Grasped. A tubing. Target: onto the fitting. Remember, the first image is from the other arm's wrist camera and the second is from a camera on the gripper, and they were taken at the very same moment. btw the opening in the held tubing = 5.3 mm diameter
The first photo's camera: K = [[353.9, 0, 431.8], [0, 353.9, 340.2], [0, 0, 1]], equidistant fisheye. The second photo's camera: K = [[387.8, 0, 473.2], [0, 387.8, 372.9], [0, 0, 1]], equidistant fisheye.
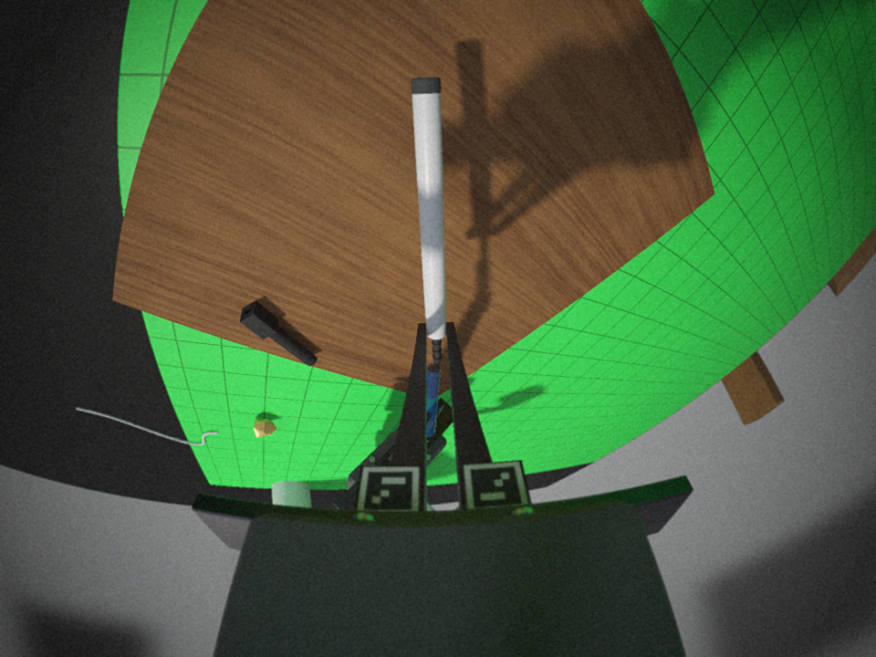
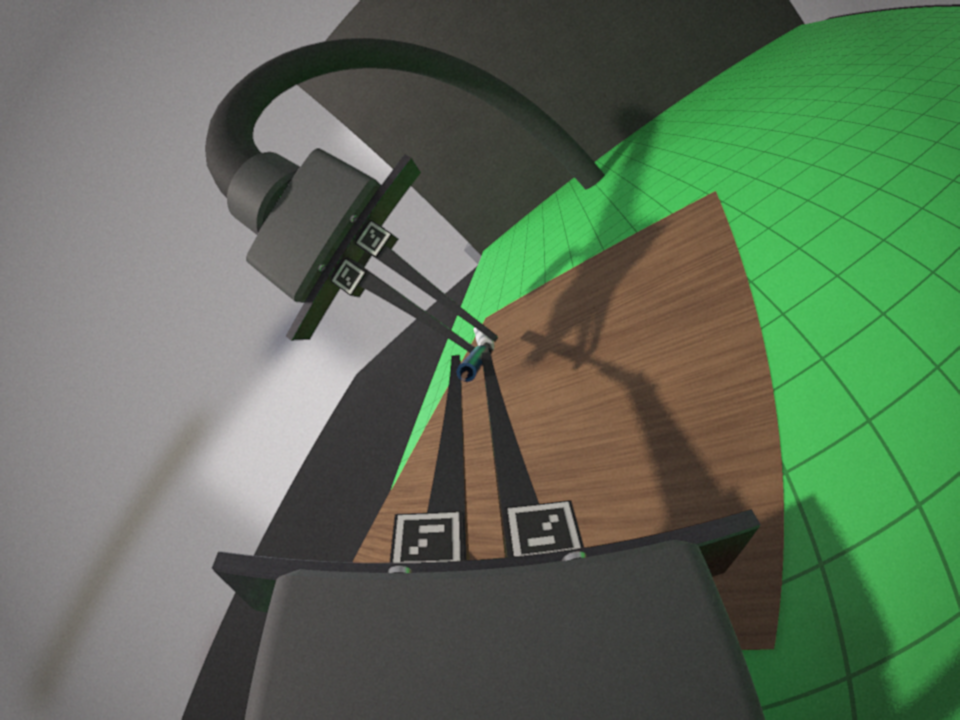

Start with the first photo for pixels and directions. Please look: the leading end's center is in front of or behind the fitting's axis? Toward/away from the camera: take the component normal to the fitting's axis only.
In front
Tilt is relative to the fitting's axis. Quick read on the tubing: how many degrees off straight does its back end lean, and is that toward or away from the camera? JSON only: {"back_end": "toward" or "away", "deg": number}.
{"back_end": "toward", "deg": 7.1}
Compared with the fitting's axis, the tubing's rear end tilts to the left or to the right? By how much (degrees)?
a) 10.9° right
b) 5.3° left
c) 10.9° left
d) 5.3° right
b
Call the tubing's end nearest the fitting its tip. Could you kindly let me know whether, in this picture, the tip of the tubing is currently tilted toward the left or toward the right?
The tip is tilted toward the right.
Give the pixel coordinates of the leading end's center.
[433, 367]
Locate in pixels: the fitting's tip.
[437, 362]
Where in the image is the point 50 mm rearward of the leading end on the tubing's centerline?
[428, 431]
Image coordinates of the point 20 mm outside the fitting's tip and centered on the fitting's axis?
[438, 387]
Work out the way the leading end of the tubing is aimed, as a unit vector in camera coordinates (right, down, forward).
[0.05, -0.81, -0.58]
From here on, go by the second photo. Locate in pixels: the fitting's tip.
[488, 351]
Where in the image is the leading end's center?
[481, 352]
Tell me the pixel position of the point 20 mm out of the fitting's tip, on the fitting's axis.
[491, 358]
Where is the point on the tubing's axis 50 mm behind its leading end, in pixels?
[466, 372]
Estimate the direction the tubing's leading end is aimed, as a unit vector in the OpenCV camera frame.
[0.13, -0.21, 0.97]
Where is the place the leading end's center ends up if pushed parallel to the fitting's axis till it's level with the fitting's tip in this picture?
[481, 351]
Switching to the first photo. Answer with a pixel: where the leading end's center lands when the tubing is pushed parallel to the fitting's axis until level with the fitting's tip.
[433, 366]
